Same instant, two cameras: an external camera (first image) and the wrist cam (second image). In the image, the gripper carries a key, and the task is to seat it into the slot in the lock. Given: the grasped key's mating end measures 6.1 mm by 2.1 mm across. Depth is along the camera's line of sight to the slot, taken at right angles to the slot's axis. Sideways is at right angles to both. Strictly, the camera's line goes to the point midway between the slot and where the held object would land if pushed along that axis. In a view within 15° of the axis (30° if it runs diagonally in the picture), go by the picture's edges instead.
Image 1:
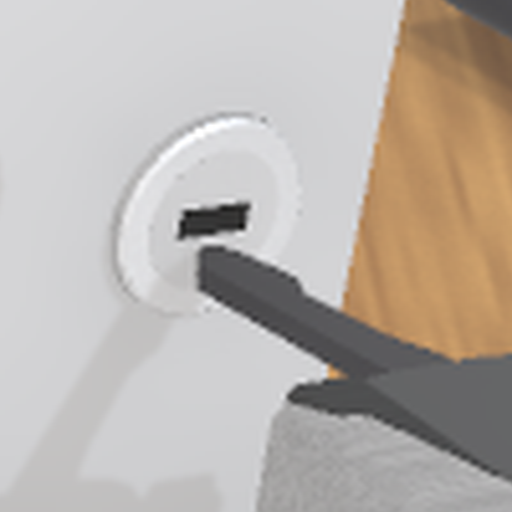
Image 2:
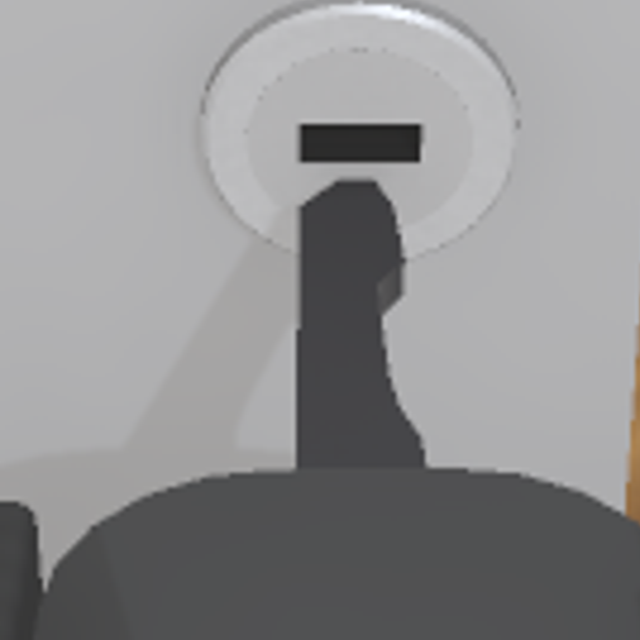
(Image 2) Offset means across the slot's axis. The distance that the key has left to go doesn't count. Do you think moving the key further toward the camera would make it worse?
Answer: No
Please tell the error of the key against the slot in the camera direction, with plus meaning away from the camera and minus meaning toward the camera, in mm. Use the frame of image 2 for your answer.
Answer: +3 mm
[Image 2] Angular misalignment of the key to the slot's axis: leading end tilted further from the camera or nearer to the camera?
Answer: Further
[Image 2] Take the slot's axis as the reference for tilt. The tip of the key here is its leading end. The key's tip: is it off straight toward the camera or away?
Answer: Away, by 5.9°.
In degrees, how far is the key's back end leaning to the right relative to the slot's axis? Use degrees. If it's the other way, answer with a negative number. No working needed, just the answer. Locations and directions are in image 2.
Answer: +0.8
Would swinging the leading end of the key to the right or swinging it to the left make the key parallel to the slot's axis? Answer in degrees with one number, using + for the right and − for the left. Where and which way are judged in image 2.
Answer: +0.8
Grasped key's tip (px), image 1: [206, 258]
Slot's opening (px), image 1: [213, 220]
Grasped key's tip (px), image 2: [356, 195]
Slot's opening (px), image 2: [359, 143]
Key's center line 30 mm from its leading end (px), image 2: [364, 535]
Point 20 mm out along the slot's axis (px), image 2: [358, 385]
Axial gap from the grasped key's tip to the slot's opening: 0 mm
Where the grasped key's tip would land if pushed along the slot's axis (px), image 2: [356, 192]
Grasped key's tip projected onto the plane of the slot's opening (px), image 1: [204, 257]
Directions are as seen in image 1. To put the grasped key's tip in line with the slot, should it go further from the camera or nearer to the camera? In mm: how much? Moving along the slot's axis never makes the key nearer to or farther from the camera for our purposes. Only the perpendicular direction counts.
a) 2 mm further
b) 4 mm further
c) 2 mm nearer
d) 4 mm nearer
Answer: c
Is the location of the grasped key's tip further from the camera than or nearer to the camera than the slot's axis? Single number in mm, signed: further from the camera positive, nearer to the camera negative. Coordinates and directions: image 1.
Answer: +2
